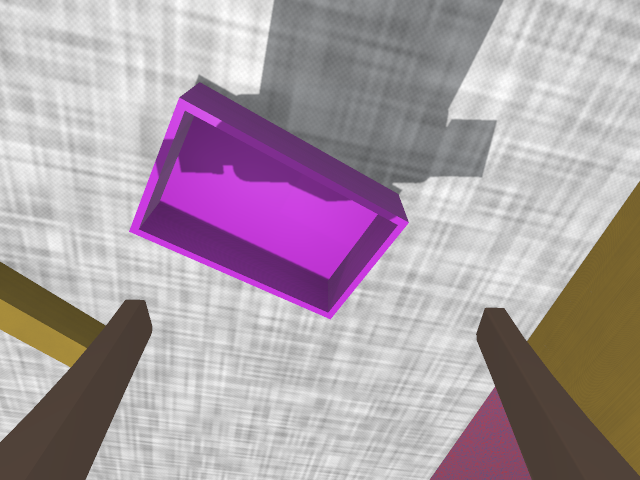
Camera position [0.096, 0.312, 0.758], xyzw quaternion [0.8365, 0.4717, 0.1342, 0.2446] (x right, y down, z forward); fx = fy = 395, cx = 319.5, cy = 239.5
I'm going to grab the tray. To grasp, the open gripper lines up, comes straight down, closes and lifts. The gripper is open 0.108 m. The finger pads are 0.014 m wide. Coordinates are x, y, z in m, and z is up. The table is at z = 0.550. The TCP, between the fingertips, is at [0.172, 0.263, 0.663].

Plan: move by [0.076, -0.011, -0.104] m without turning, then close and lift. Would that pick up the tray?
No.

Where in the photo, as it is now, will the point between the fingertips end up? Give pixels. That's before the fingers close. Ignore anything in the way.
[364, 285]

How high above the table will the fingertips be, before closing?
0.009 m
